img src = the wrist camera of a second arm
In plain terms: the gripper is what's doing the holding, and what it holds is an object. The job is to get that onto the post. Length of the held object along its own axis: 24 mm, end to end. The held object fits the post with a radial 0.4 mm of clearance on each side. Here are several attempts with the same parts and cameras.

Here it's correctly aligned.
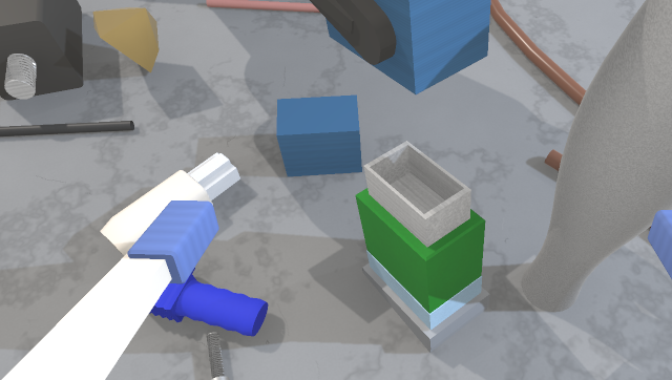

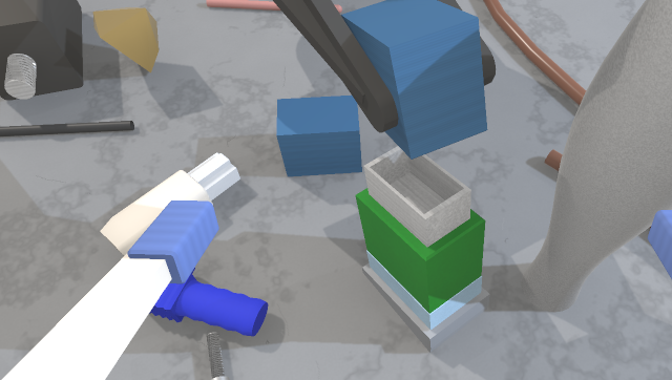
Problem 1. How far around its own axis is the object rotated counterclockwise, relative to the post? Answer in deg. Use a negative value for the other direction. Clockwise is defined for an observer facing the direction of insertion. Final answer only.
-14
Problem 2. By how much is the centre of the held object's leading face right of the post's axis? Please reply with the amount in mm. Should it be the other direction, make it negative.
2.5
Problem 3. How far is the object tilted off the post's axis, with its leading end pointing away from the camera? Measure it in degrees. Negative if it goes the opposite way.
-11
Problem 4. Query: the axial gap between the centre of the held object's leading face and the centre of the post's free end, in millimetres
18.6
